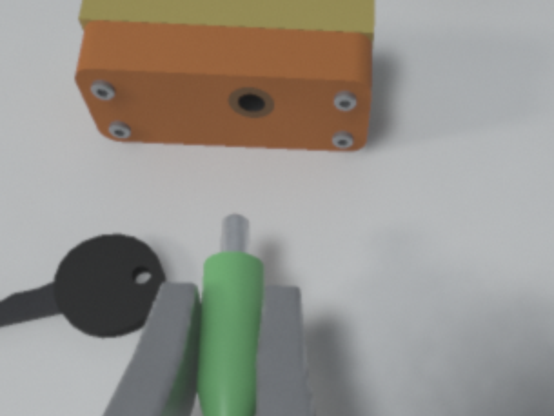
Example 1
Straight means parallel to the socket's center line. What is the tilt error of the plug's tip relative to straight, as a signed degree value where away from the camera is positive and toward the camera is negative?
+5°
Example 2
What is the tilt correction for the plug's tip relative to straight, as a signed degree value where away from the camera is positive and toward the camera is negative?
-5°
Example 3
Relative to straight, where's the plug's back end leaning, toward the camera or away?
It's leaning toward the camera.
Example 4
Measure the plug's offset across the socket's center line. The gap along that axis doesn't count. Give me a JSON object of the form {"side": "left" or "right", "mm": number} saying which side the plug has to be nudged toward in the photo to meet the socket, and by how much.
{"side": "right", "mm": 1}
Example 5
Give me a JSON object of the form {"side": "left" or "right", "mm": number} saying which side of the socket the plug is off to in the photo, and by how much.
{"side": "left", "mm": 1}
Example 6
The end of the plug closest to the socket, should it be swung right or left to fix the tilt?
It should be swung right.
